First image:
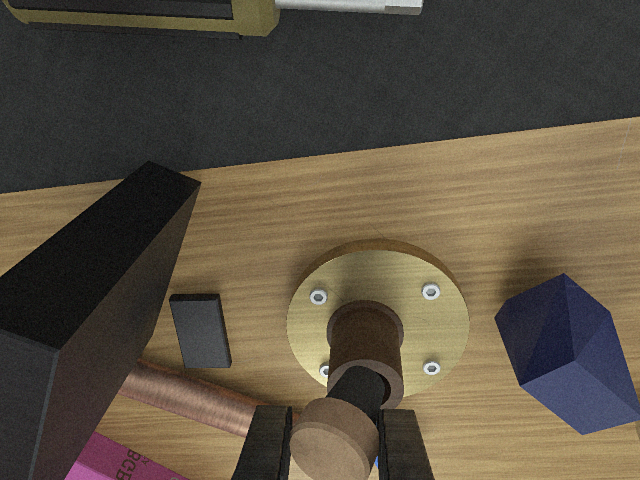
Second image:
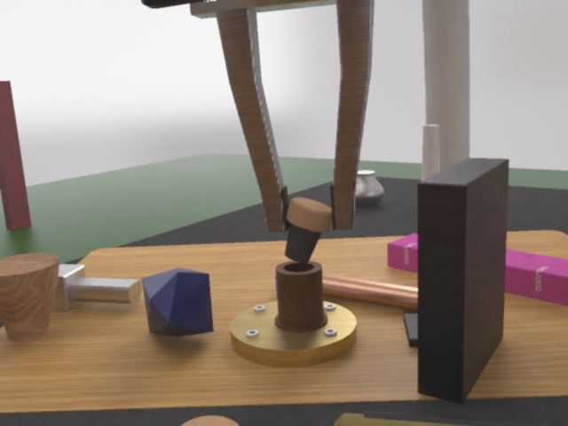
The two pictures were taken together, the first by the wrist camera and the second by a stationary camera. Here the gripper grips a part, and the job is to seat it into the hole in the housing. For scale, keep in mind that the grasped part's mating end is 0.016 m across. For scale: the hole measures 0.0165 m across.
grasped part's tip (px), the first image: (363, 383)
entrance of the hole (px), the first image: (365, 390)
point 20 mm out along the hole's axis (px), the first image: (365, 439)
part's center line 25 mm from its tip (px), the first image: (331, 448)
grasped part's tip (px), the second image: (296, 257)
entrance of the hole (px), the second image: (298, 267)
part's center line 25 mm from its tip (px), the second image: (311, 211)
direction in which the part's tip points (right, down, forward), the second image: [-0.28, 0.93, 0.24]
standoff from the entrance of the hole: 8 mm
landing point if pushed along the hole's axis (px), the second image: (297, 273)
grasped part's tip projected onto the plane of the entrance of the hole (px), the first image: (363, 364)

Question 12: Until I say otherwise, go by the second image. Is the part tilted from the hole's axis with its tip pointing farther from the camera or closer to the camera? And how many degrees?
farther, 1 degree

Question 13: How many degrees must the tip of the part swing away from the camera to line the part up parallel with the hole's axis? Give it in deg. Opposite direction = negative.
-1

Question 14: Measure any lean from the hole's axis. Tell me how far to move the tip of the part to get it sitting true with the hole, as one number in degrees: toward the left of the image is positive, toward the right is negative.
-19°

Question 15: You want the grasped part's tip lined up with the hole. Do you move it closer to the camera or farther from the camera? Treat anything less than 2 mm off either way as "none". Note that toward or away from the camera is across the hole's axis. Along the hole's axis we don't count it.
farther

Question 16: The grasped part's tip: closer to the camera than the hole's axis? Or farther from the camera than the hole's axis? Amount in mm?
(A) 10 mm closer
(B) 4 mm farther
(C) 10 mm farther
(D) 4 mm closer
A

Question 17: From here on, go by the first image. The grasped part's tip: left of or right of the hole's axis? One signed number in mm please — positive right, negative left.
0
